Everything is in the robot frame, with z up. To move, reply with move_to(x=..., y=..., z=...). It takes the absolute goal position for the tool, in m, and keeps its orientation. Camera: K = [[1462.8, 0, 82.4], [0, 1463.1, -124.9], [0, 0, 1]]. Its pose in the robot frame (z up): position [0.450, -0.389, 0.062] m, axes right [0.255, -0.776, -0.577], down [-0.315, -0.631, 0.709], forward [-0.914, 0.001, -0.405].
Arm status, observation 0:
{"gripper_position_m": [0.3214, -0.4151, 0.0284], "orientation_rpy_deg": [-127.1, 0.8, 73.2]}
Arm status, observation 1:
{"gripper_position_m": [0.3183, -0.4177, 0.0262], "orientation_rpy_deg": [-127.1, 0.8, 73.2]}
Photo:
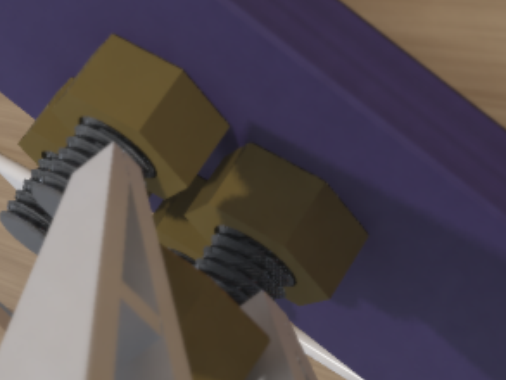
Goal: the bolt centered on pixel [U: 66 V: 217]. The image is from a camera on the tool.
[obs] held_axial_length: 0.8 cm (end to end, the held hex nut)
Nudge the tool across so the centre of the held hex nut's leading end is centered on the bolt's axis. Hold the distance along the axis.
move_to(x=0.2925, y=-0.4095, z=0.0262)

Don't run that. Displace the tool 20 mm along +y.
move_to(x=0.3183, y=-0.3977, z=0.0262)

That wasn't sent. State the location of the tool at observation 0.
[0.3214, -0.4151, 0.0284]
